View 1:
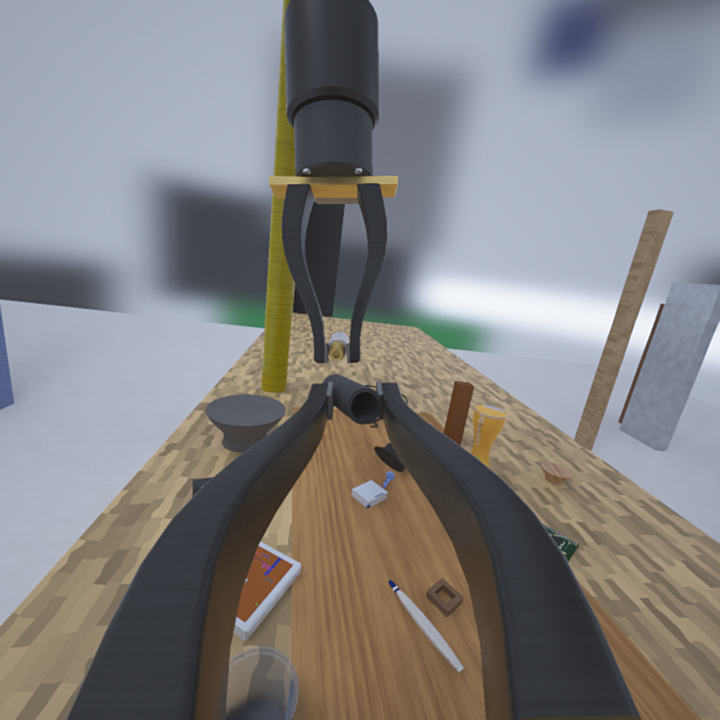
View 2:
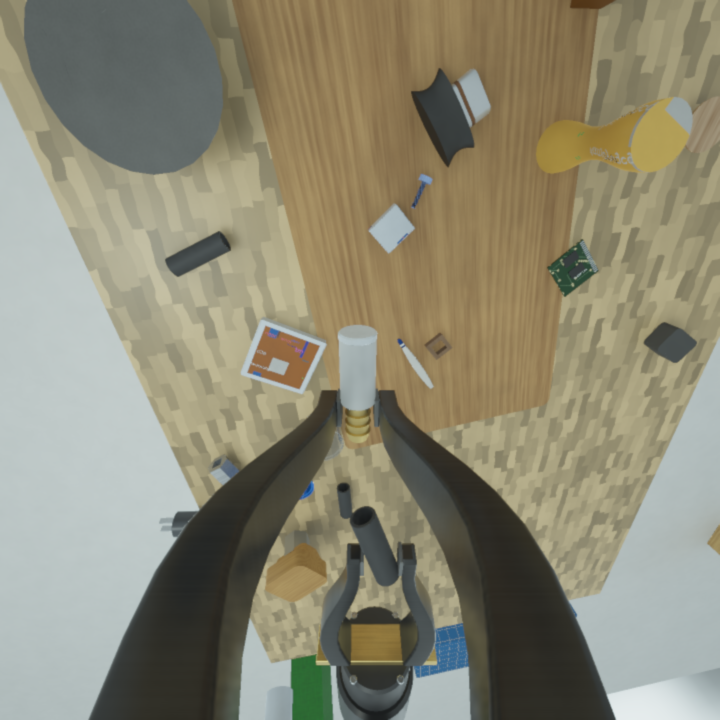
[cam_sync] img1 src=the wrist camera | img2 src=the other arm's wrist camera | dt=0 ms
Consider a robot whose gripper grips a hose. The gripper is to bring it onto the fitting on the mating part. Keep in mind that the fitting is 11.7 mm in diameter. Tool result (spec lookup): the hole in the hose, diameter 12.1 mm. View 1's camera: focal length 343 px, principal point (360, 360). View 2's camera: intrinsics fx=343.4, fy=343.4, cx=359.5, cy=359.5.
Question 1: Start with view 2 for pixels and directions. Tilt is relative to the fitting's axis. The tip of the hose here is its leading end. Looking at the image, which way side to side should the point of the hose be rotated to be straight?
Right

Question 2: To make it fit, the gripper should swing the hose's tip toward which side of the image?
Right
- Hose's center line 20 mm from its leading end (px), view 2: (374, 542)
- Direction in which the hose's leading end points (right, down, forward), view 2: [-0.33, -0.89, -0.30]
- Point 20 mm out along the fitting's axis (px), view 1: (334, 360)

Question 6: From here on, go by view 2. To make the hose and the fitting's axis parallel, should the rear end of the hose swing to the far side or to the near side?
Far side

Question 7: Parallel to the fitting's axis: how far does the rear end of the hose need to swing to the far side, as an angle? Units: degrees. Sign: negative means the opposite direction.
7.9
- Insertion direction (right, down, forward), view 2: [0.00, -0.89, -0.45]
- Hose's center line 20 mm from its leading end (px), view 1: (346, 395)
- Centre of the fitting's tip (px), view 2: (357, 436)
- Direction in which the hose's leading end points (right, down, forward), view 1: [-0.34, -0.09, 0.93]

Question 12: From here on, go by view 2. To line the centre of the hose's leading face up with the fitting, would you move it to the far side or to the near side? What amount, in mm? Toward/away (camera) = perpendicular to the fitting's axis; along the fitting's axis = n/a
5.4 mm to the near side
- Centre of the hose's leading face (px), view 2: (362, 516)
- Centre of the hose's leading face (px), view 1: (334, 388)
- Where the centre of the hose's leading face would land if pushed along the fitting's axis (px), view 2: (362, 429)

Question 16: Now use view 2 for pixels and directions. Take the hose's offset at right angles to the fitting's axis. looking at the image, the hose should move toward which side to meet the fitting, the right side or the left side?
the left side

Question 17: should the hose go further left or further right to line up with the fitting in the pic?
further left
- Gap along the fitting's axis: 60.3 mm
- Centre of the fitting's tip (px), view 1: (336, 354)
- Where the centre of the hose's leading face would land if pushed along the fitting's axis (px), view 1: (339, 361)
